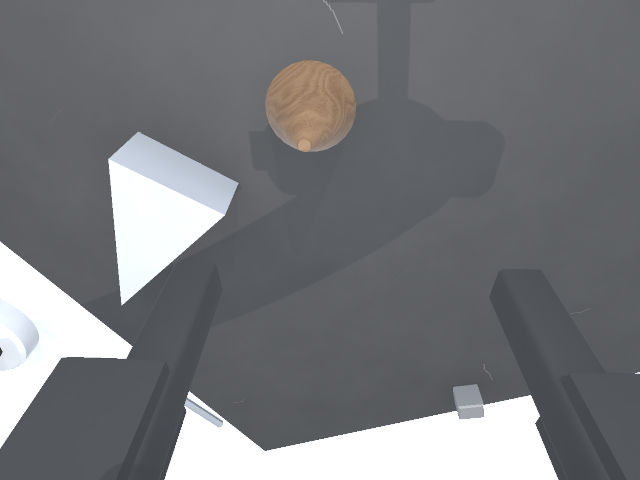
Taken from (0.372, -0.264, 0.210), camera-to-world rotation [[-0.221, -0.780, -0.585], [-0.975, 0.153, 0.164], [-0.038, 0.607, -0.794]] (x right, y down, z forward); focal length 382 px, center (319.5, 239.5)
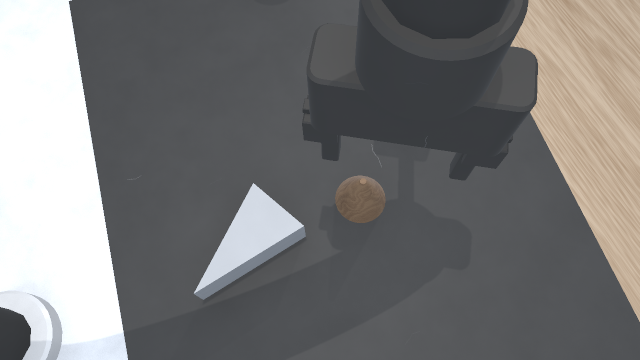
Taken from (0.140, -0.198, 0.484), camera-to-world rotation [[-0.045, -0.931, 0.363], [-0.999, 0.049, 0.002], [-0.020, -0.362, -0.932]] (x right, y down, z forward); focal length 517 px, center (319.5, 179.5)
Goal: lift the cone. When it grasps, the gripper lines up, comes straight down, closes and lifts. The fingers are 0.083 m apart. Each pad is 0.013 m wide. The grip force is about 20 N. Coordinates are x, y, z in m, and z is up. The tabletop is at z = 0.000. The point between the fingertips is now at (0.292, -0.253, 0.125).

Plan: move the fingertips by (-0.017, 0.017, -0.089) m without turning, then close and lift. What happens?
The fingers miss it, and close on air.

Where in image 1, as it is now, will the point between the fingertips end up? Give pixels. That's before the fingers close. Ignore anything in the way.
(322, 190)

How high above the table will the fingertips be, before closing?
0.036 m
